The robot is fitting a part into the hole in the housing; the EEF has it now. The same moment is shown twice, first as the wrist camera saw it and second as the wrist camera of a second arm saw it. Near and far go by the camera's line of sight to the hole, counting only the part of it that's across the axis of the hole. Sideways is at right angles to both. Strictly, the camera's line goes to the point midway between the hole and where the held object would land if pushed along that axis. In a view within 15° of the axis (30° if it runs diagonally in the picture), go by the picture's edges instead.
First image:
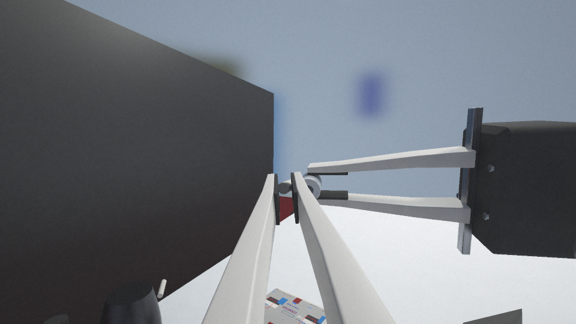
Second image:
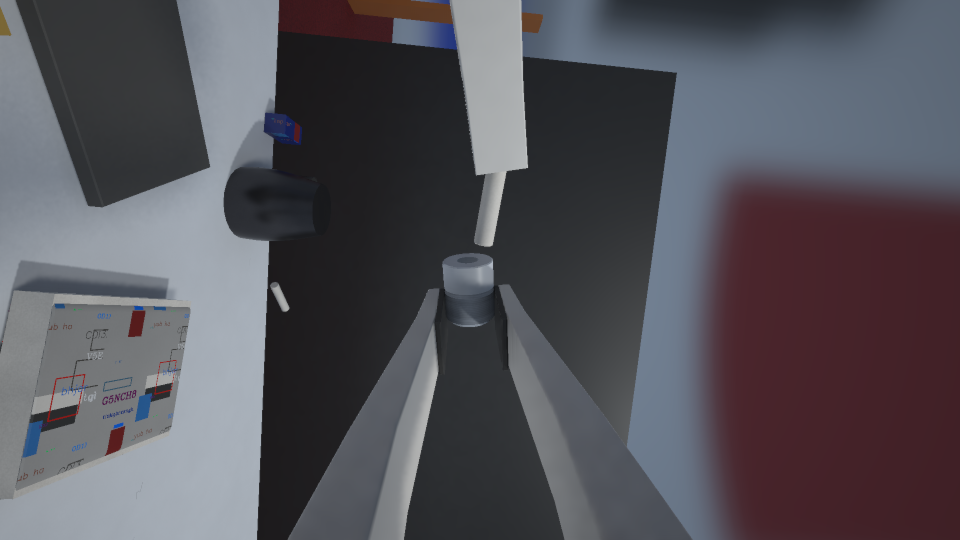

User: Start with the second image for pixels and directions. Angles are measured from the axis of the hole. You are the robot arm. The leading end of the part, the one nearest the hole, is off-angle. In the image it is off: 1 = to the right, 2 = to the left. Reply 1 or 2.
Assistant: 2

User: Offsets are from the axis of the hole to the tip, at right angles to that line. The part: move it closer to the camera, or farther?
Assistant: Closer

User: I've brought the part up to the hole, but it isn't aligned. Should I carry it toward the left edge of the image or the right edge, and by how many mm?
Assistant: The left edge, 6.3 mm

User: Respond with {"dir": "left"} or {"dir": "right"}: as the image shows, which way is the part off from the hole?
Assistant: {"dir": "right"}
